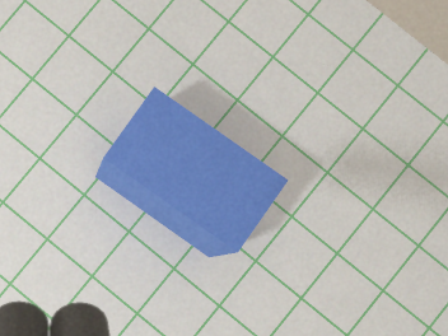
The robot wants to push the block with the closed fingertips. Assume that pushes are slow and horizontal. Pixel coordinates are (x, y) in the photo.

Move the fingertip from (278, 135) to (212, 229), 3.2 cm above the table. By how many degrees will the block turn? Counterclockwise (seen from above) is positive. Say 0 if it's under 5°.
-54
